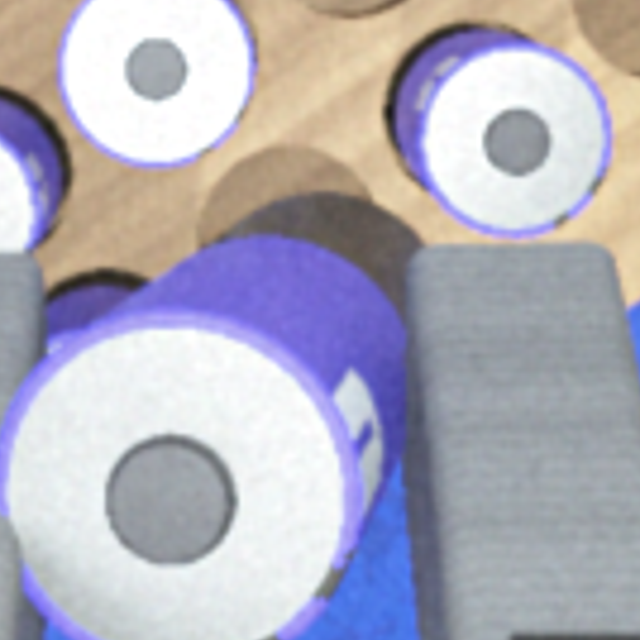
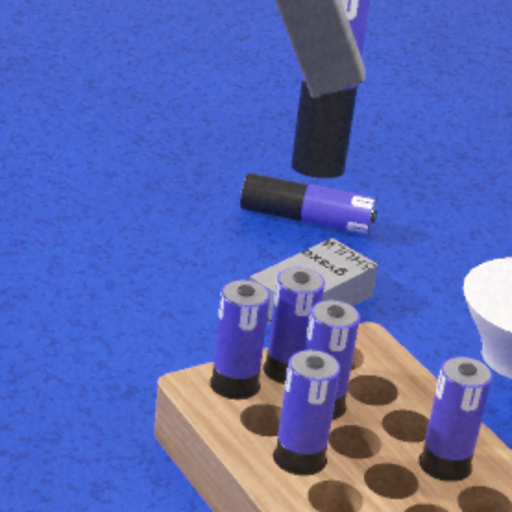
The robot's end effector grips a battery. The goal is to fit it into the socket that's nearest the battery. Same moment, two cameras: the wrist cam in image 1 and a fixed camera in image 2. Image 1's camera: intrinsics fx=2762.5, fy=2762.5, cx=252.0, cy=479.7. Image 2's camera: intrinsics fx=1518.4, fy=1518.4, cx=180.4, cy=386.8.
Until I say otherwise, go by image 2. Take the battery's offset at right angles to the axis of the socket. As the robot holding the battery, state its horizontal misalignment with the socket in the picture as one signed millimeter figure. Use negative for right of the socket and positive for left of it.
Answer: -4.3 mm
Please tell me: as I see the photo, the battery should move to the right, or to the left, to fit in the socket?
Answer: To the left
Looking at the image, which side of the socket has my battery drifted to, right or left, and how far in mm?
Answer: Right, 4.3 mm
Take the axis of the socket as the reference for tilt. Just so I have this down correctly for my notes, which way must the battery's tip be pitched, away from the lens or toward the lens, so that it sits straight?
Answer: Away
